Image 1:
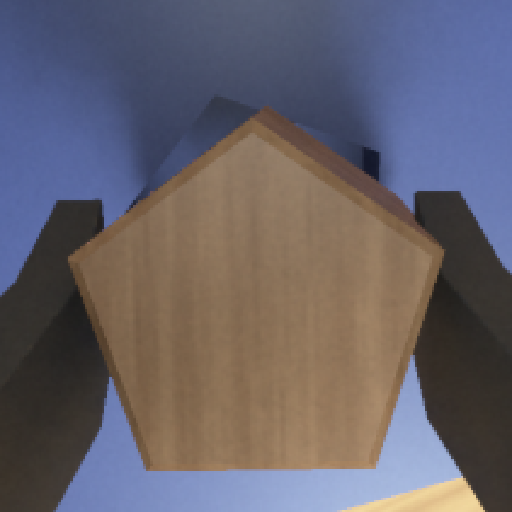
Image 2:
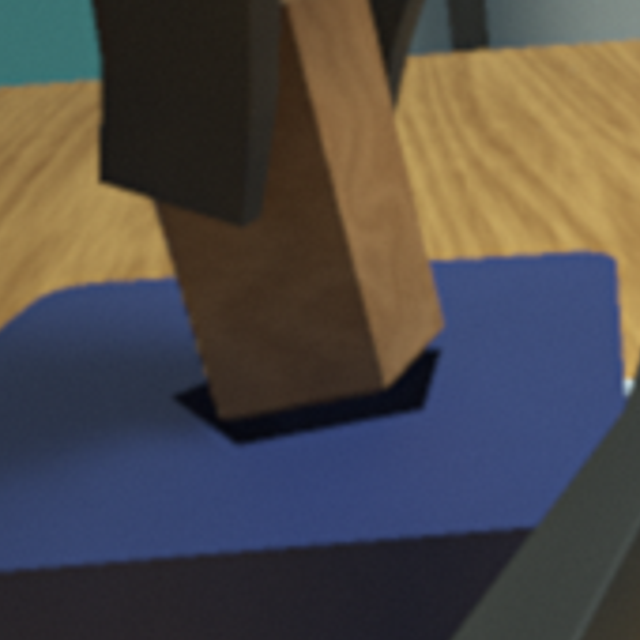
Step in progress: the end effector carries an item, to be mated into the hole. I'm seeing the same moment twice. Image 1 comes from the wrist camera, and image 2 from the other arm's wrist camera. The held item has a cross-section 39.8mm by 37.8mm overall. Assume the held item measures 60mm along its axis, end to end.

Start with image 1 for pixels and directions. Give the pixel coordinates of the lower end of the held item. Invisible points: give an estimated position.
(270, 238)
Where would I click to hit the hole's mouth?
(257, 233)
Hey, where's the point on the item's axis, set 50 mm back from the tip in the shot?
(259, 298)
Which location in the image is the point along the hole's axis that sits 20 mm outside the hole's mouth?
(257, 266)
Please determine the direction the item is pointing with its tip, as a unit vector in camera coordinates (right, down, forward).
[0.02, -0.09, 1.00]
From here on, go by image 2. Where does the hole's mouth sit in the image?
(316, 386)
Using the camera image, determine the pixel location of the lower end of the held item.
(321, 368)
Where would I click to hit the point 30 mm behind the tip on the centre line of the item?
(273, 192)
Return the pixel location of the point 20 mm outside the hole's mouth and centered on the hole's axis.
(298, 268)
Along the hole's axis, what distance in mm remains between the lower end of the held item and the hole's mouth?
2.2 mm
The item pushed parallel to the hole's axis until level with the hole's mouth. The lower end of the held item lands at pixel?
(323, 381)
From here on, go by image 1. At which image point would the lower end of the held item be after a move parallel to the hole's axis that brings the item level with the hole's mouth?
(270, 234)
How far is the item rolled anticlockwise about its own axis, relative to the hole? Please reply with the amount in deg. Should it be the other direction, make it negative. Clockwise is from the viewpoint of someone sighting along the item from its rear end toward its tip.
-15
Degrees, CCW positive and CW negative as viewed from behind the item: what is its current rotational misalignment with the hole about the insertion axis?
-15°
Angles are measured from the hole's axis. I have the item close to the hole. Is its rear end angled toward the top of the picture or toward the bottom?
Top
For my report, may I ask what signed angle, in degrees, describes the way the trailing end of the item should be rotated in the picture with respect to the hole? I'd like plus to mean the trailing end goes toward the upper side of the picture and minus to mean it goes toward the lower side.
-6°
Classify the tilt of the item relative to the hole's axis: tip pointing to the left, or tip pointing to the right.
Right
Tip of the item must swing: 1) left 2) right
1
